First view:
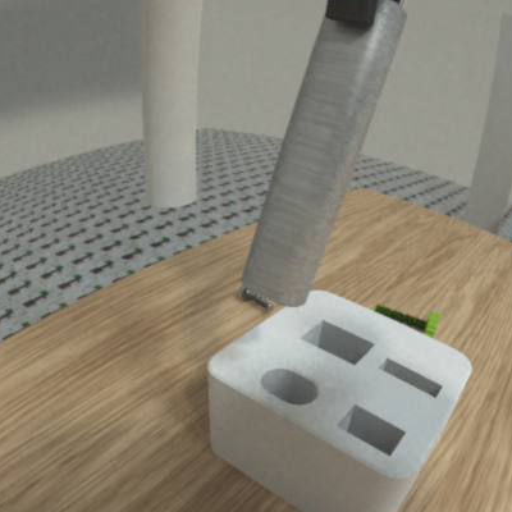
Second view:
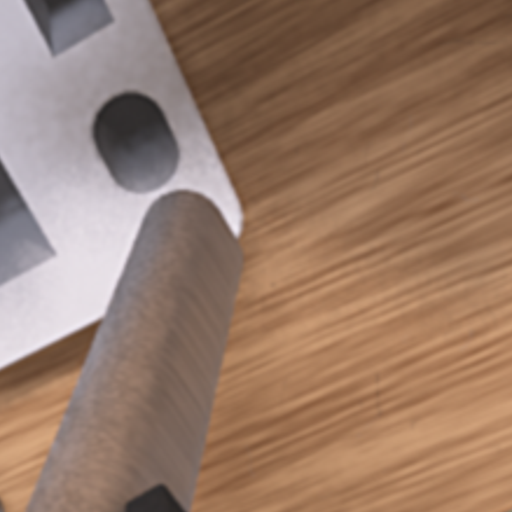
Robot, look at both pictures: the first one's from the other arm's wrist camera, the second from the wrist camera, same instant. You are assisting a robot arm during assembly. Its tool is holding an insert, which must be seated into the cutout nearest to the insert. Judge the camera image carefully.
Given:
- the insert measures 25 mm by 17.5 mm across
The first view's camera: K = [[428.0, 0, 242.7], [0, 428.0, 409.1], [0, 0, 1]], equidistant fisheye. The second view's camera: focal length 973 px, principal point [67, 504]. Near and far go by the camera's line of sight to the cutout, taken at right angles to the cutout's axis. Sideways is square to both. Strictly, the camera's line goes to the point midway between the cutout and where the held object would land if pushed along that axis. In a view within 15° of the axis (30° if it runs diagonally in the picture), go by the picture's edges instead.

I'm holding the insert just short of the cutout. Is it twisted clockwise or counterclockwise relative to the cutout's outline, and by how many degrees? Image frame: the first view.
Counterclockwise, 6 degrees.

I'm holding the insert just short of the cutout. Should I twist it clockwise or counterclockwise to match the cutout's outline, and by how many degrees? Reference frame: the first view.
Clockwise, 6 degrees.

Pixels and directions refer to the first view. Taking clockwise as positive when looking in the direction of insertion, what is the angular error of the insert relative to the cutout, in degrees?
-6°

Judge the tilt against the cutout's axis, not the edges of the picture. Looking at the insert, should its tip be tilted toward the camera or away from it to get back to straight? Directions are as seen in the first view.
away

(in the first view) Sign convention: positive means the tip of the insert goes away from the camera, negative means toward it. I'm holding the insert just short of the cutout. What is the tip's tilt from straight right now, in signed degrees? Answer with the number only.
-10

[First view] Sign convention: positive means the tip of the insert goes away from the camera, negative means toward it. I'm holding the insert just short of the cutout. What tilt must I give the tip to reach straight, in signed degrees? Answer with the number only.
10

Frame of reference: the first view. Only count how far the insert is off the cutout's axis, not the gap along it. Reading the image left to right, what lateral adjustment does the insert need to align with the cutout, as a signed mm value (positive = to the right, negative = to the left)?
+10 mm

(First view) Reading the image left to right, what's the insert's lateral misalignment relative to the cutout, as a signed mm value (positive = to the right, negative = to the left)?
-10 mm

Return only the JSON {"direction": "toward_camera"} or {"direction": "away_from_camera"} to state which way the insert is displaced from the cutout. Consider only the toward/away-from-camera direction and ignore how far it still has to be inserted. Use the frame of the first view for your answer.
{"direction": "away_from_camera"}

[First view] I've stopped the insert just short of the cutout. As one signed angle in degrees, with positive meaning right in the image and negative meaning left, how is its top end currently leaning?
13°
